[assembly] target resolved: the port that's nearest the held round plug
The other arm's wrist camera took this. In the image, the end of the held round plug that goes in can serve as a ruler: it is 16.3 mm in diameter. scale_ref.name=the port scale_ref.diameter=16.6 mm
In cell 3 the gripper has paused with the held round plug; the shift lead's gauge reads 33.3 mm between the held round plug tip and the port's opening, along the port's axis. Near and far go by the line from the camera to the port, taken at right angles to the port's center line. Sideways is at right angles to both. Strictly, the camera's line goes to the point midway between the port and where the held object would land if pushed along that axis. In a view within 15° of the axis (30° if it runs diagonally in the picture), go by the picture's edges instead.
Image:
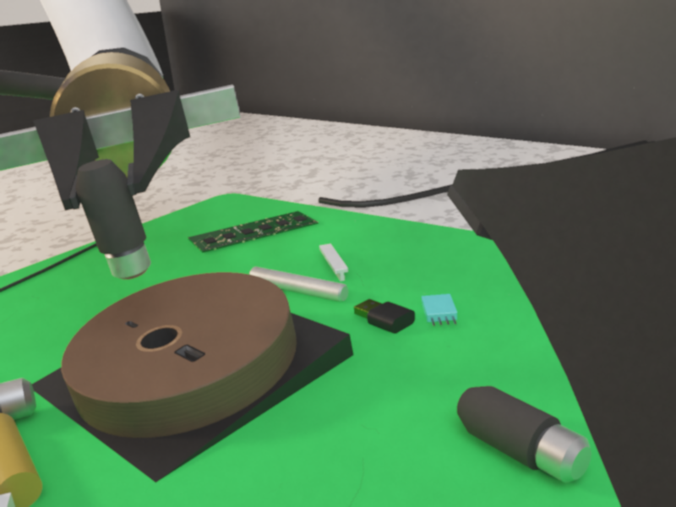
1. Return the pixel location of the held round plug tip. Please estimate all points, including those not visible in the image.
x=133, y=272
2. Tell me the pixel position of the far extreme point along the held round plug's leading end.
x=131, y=267
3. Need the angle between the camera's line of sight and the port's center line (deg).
60.8
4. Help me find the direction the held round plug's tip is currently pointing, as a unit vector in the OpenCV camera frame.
[0.17, 0.88, 0.44]
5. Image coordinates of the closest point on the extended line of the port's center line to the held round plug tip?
x=137, y=272
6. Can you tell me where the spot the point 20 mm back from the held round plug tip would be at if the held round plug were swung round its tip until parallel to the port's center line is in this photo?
x=118, y=229
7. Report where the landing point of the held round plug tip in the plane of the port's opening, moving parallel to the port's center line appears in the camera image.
x=155, y=338
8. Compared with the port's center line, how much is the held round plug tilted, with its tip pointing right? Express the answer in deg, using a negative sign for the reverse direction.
1.0
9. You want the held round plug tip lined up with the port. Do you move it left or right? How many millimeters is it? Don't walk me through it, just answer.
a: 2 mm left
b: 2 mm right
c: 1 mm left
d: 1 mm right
b
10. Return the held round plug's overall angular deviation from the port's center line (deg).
1.0
